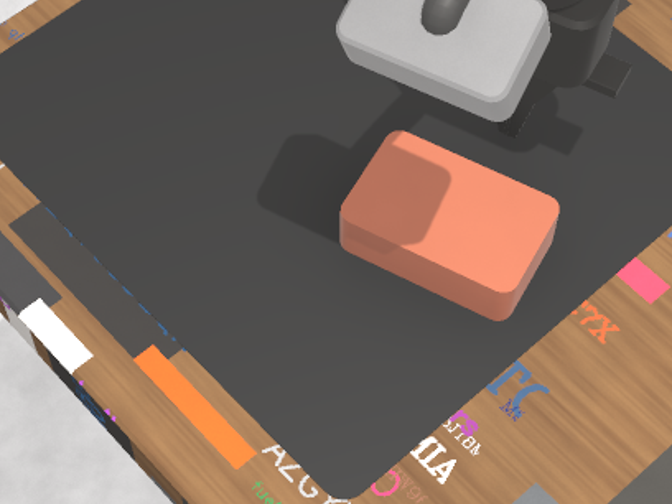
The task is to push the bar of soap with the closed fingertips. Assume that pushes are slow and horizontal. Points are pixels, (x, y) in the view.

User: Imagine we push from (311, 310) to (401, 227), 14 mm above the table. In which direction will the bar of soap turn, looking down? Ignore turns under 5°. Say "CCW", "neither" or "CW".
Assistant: CW
